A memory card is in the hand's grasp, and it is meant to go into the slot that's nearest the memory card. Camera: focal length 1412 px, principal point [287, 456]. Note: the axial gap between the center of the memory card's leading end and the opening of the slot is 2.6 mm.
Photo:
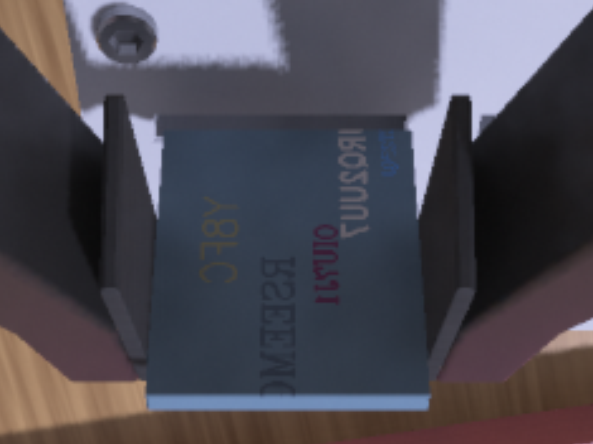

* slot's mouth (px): [279, 128]
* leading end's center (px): [287, 136]
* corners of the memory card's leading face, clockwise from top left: [163, 128], [411, 128], [410, 144], [165, 144]
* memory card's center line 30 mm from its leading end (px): [287, 384]
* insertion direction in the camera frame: [0.00, -0.83, 0.55]
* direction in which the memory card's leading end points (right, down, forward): [0.00, -0.83, 0.55]
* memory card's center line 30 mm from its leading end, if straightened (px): [287, 384]
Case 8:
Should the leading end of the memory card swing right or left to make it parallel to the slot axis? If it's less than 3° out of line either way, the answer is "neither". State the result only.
neither
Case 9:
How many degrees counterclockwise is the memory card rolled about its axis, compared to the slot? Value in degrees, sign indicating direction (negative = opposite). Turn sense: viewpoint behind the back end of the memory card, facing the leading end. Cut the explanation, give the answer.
0
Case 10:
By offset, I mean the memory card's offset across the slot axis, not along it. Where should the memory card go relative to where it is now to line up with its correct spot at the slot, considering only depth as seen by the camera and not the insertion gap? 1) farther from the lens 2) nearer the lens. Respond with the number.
1
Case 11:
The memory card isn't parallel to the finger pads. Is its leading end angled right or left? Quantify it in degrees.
0°
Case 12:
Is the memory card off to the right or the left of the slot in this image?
The right
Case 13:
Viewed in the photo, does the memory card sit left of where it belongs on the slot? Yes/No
No
